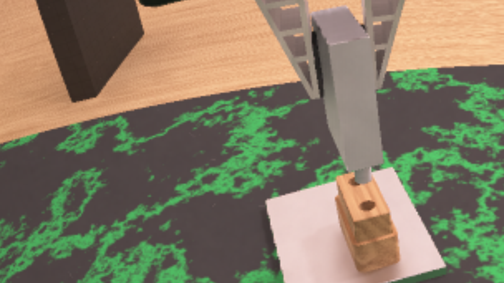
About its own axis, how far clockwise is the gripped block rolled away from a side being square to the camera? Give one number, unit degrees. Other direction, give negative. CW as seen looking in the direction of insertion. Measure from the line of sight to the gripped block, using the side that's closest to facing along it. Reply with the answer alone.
-9
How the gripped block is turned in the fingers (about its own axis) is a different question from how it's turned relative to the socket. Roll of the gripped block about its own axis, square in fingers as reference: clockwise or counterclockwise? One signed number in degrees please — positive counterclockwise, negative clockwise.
9
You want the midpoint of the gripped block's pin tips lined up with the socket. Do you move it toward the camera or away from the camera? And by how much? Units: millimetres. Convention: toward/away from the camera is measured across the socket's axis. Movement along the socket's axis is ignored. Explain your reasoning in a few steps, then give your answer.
Lower end at (358, 167), socket at (361, 193)
Gap along the axis ≈ 20.4 mm
Pushed straight in, it lands at (363, 206)
Its miss has a component of 13.7 px toward the camera
Scale that way ≈ 1.36 px/mm
Offset = 13.7 / 1.36 = 10.1 mm
So: away, 10.1 mm
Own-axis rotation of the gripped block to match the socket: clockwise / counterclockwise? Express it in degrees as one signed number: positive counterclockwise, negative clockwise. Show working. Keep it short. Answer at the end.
Across its lower end, its midline runs from (350, 169) to (365, 165)
Matched to the socket, that would run from (350, 169) to (365, 165)
So it's rolled about 0°
So: 0
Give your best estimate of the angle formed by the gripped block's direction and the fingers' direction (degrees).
0°
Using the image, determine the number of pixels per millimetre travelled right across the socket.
2.3
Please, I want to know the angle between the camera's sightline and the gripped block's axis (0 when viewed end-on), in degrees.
57°
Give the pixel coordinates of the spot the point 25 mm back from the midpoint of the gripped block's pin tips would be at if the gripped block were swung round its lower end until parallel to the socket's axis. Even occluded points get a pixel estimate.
(350, 114)
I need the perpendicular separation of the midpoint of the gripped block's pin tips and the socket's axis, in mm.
10.1 mm
